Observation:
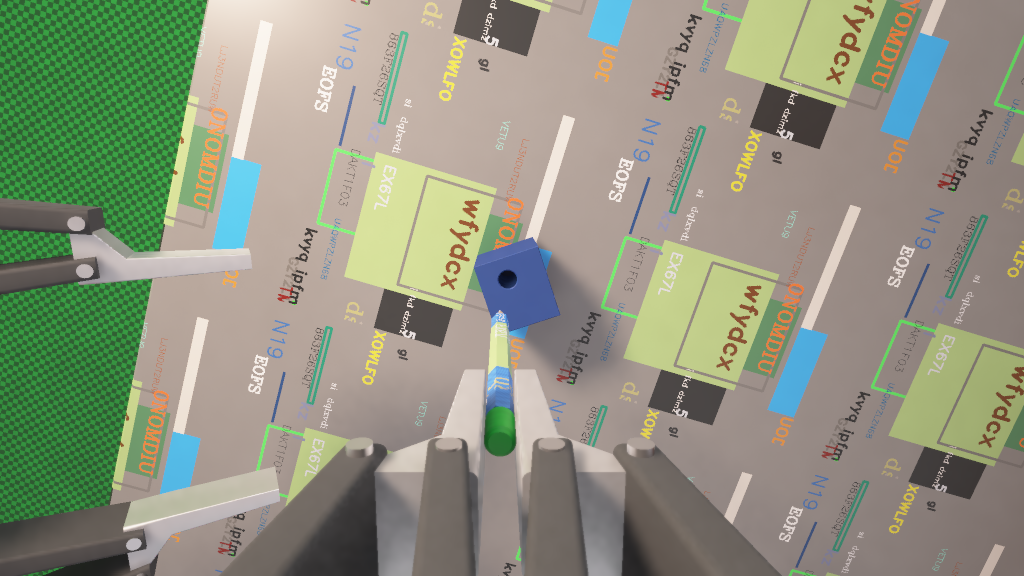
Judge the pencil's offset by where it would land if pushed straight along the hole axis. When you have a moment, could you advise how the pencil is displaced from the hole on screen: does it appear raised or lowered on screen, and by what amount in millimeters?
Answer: Lowered, 9.5 mm
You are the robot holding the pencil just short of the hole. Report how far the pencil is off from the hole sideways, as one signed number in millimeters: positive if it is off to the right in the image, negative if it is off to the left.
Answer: -3.8 mm
